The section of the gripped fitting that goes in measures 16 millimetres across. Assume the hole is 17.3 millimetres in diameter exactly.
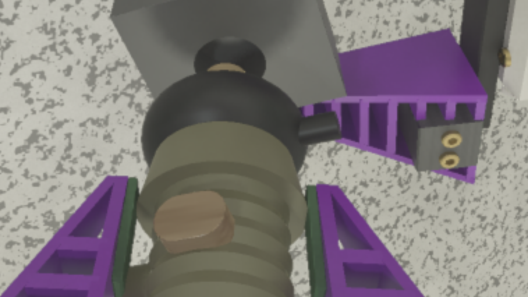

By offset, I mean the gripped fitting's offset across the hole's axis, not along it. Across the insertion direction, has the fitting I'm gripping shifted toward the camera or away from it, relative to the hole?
It has shifted toward the camera.
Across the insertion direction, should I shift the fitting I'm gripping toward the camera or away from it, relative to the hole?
I should shift it away from the camera.
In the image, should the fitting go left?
No
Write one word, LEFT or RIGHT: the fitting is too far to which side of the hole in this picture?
LEFT
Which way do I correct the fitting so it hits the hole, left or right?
right
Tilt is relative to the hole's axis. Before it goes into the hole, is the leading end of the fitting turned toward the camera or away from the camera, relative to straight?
toward
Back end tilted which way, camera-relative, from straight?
Away from the camera.
